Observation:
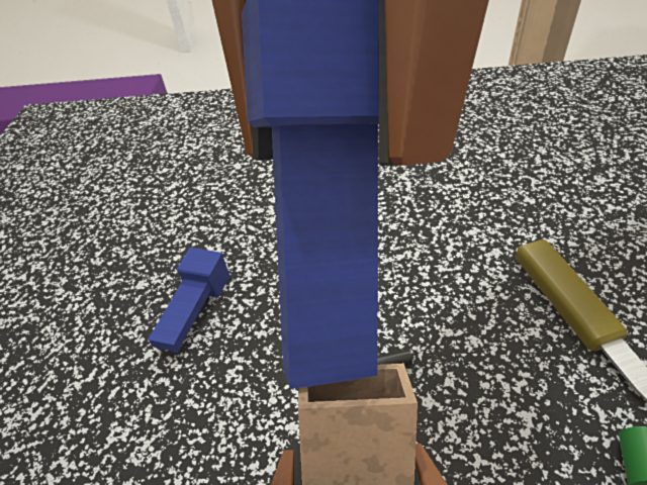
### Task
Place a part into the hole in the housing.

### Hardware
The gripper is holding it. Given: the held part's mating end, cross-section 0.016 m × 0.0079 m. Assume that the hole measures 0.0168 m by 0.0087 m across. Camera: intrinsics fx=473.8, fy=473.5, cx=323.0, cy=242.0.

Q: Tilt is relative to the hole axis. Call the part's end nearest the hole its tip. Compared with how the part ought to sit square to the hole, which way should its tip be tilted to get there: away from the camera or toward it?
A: Away from the camera
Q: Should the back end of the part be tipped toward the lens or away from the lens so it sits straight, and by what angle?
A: Toward the lens, 6°
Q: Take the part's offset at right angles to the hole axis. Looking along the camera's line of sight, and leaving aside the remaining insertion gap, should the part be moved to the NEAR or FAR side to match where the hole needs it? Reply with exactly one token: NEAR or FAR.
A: NEAR
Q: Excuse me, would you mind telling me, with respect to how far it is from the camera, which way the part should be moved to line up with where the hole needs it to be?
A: Nearer the camera
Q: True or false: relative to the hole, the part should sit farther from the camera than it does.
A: False
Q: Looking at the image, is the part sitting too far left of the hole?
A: Yes
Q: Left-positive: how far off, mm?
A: 4.5 mm
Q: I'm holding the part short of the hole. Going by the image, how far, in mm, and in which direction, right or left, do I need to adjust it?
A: 4.5 mm, right
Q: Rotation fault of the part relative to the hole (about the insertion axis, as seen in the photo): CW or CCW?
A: CCW
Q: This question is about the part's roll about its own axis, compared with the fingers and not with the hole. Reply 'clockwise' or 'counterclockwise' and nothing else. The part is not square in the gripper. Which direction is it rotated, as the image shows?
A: clockwise
